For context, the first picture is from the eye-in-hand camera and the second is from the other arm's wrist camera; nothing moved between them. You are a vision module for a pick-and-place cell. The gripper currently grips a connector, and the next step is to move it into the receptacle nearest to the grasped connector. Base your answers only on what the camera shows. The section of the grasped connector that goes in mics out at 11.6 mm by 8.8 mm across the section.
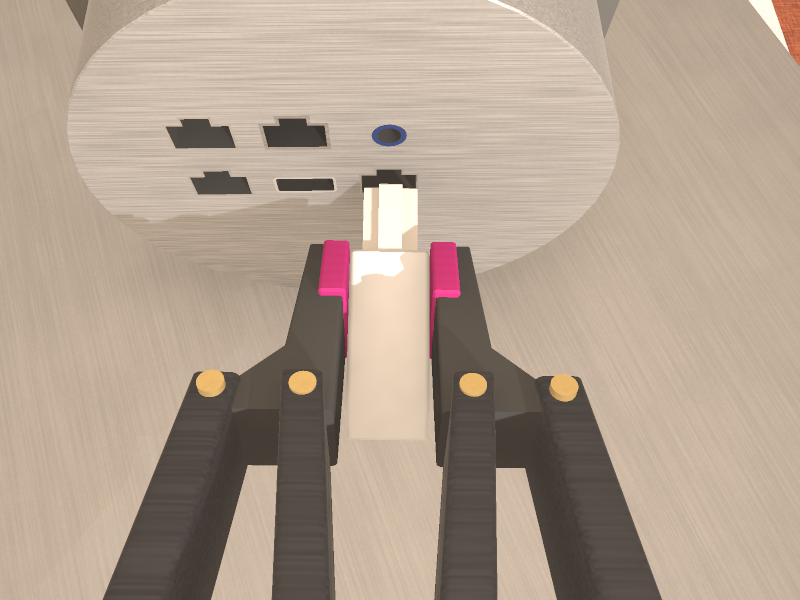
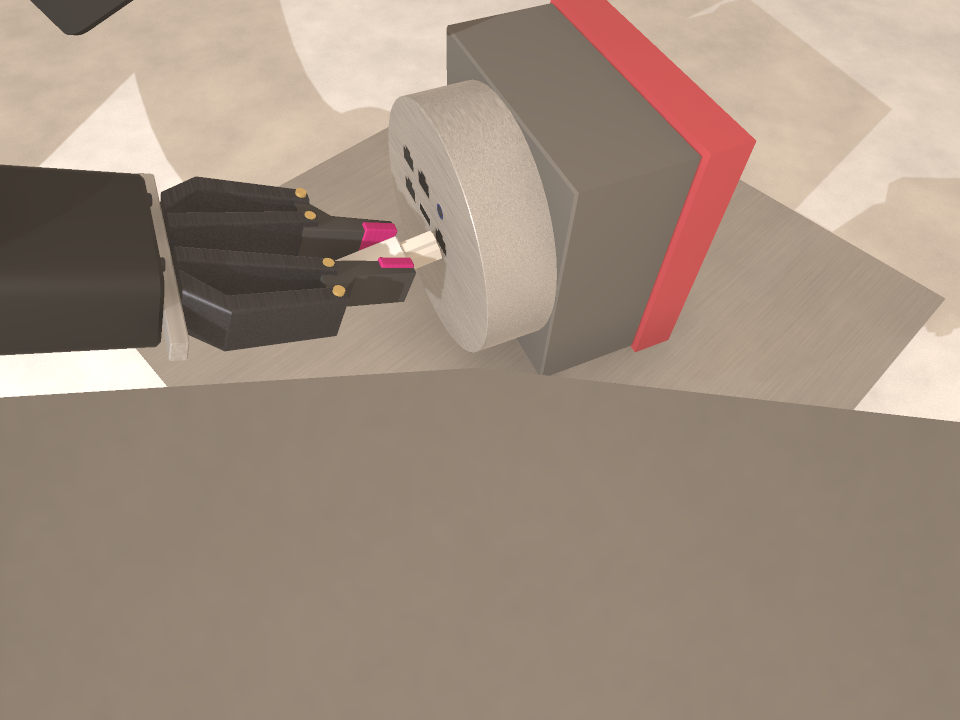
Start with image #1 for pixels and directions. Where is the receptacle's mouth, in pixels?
(389, 183)

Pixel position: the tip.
(390, 193)

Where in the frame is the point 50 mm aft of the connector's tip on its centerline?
(387, 422)

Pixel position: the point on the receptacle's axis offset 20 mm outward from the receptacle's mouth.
(390, 265)

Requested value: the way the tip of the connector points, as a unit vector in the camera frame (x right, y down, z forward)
[0.01, -0.97, 0.23]

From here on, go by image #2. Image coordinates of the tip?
(436, 244)

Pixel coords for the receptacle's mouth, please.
(440, 241)

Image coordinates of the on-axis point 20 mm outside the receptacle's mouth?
(397, 254)

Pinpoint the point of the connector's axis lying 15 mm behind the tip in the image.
(405, 256)

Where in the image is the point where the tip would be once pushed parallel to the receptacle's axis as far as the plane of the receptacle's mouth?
(440, 242)

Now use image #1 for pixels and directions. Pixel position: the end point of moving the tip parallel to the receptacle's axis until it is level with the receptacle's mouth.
(390, 185)

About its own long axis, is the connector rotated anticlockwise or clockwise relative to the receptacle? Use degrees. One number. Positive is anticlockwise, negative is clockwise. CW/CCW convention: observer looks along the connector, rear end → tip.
0

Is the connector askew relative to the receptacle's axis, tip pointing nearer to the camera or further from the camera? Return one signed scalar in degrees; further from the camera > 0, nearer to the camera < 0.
-10

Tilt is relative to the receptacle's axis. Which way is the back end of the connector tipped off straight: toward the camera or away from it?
The back end is tipped away from the camera.

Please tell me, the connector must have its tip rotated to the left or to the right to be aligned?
To the left.

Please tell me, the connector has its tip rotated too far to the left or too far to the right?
Too far to the right.

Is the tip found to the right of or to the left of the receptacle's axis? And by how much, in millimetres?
right, 0.4 mm
